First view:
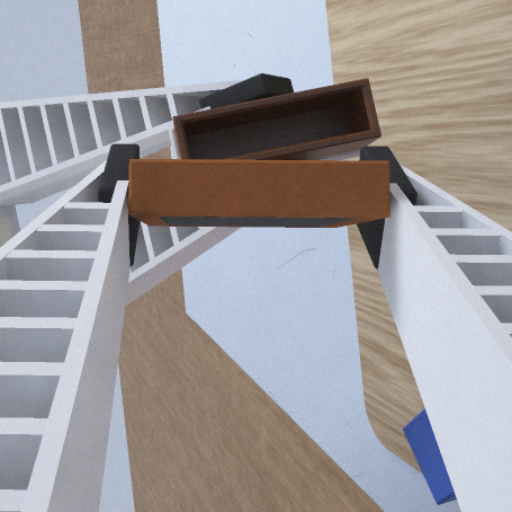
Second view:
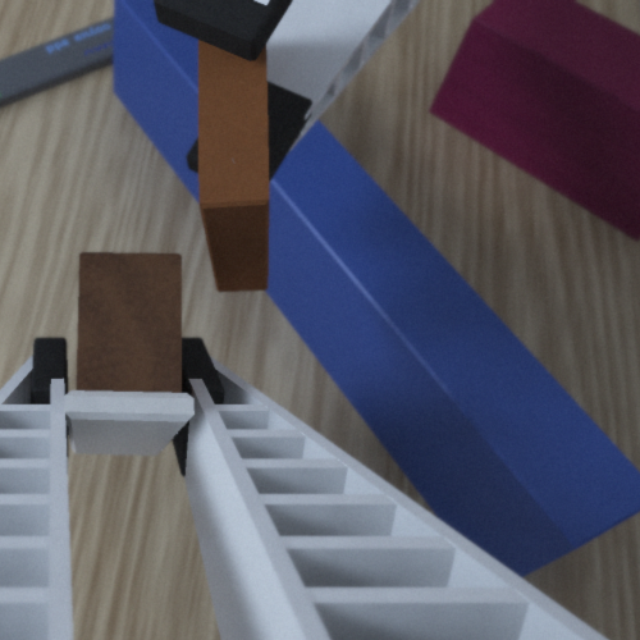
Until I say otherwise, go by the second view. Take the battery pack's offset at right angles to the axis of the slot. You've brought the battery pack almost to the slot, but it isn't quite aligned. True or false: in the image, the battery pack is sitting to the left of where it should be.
False
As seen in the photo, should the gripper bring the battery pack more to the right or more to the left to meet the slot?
It should bring it more to the left.
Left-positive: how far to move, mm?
18.4 mm
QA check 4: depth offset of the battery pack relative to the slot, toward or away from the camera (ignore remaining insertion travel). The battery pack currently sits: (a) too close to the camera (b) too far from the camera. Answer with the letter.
a
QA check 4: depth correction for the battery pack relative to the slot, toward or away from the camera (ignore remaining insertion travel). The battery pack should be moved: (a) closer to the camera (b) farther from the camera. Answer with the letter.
b
